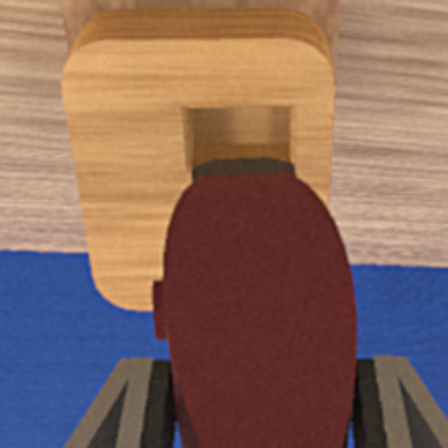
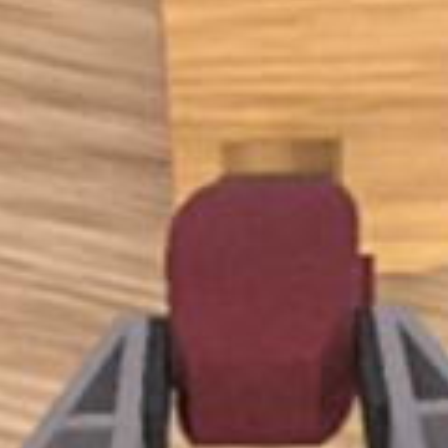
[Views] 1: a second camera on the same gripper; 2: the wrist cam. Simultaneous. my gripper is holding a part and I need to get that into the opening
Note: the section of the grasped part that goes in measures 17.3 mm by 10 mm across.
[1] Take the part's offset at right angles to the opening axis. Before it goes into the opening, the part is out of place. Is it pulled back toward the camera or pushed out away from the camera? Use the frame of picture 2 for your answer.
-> Pulled back
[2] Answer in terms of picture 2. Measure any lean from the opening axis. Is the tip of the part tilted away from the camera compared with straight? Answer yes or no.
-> yes
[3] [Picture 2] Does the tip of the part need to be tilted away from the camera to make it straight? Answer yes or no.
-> no
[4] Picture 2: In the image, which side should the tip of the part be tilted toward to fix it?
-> Left
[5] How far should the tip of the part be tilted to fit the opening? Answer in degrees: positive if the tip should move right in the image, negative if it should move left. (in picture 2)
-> -3.8°
